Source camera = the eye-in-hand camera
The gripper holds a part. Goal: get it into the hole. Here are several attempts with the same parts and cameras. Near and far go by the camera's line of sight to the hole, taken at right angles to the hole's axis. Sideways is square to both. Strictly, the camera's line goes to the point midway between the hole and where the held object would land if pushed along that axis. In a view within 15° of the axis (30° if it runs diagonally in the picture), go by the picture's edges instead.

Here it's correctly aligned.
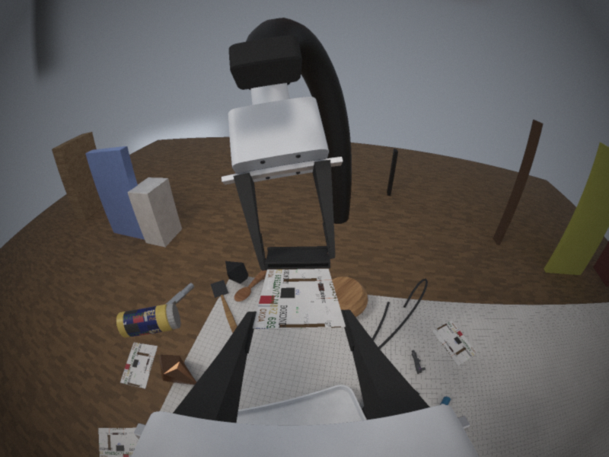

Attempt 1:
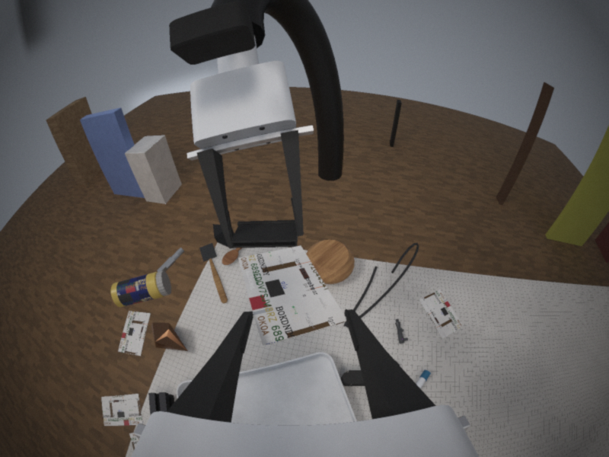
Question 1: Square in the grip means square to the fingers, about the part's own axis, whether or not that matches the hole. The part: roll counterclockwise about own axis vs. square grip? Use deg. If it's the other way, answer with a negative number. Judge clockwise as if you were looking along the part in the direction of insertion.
-1
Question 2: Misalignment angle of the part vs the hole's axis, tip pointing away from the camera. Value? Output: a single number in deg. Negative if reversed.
0
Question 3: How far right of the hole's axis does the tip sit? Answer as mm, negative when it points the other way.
7.0
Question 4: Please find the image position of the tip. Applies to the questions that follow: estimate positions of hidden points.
[270, 251]
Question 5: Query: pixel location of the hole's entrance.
[263, 244]

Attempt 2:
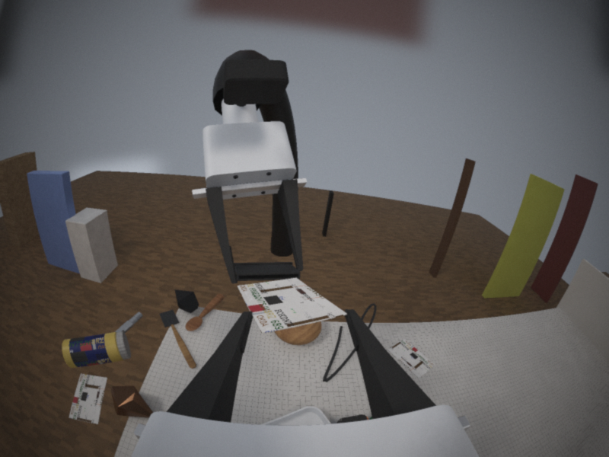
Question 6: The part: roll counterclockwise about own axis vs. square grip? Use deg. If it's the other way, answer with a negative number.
1
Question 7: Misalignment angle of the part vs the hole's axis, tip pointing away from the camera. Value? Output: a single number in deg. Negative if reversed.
-4
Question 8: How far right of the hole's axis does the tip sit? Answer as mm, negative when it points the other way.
-3.6
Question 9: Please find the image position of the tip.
[267, 282]
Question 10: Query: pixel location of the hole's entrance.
[269, 276]

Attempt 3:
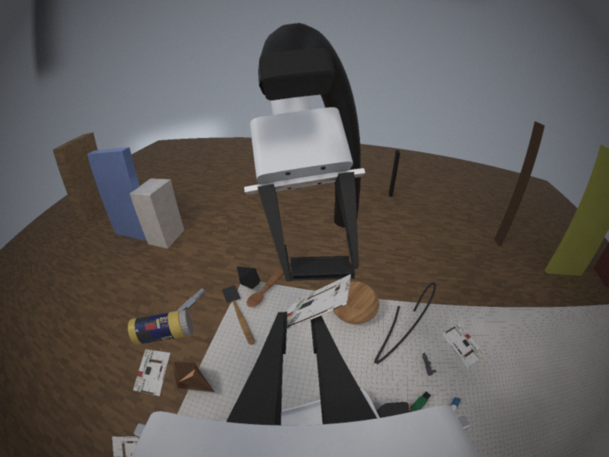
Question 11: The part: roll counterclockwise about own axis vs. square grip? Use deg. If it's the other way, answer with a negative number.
26
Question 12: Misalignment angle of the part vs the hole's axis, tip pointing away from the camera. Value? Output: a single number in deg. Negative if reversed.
17
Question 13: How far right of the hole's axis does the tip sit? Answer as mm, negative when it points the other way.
-2.3
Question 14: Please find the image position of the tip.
[323, 287]
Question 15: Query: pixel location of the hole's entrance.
[323, 276]

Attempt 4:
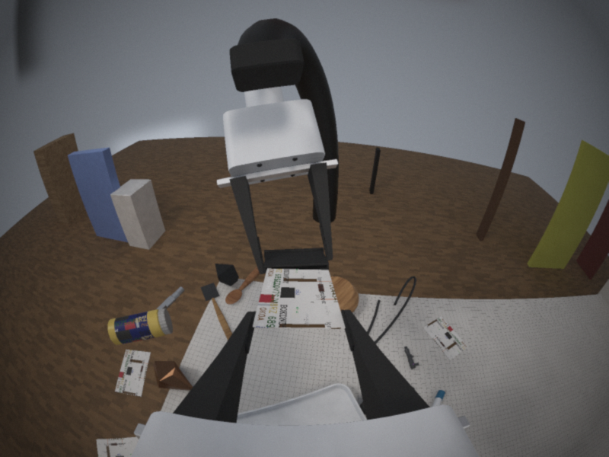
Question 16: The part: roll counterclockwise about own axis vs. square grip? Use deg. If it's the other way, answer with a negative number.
-3
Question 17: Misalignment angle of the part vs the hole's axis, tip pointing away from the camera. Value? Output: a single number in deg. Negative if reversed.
1
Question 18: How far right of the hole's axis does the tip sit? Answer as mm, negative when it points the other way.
0.7
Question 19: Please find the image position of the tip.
[297, 269]
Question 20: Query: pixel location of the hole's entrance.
[296, 268]
